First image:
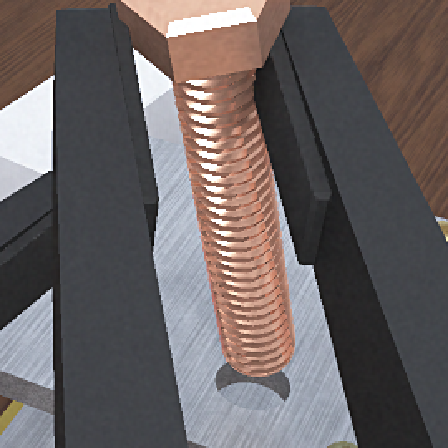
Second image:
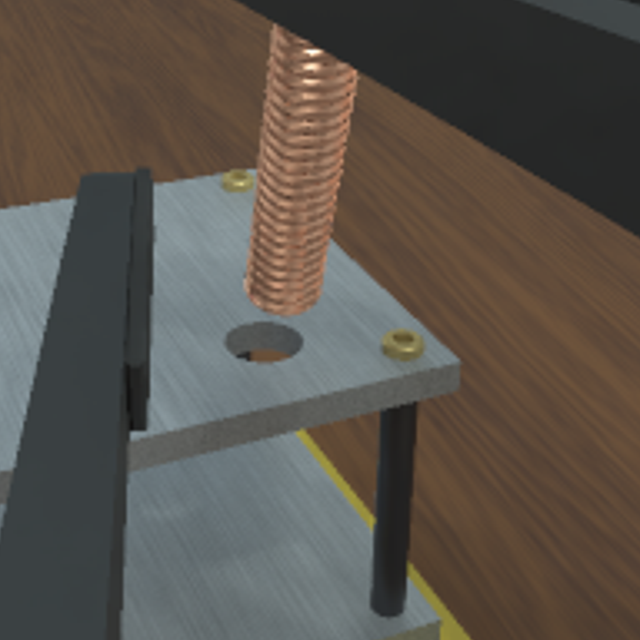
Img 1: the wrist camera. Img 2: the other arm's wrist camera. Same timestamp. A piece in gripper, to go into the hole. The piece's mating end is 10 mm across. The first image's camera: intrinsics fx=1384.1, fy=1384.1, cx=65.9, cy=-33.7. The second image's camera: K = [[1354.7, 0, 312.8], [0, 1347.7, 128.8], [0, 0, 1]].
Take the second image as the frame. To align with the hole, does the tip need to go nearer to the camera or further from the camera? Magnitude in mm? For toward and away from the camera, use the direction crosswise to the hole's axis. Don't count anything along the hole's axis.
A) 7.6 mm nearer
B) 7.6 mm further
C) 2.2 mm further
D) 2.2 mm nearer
C
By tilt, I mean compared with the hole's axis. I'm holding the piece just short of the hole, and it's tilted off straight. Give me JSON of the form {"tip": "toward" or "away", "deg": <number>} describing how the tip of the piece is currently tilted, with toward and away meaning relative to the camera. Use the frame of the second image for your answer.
{"tip": "away", "deg": 19}
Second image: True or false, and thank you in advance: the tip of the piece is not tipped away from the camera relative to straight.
False
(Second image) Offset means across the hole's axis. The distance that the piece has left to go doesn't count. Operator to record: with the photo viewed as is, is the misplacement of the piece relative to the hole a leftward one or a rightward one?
Rightward
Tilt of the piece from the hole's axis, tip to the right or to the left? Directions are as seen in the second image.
Left
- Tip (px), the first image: (259, 346)
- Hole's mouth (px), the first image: (252, 383)
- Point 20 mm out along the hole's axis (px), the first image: (264, 264)
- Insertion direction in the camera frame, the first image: [-0.03, 0.91, 0.41]
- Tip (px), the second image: (282, 289)
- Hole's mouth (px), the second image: (263, 341)
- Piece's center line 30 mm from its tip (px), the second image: (307, 109)
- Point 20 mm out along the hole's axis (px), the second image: (265, 202)
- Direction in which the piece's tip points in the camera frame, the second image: [-0.11, 0.75, 0.65]
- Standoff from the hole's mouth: 9.0 mm
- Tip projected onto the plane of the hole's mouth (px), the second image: (281, 350)
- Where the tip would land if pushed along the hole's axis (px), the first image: (253, 399)
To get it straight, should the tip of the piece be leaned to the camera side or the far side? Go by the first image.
Lean it 18° to the camera side.
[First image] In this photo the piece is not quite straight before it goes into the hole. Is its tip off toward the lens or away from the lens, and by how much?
Away from the lens, 18°
